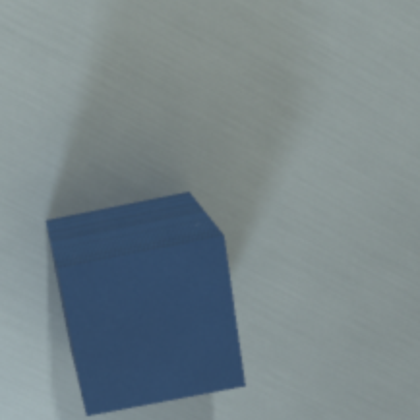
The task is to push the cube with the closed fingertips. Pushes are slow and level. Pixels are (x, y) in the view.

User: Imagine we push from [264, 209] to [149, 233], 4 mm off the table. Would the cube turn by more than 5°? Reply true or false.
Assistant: true
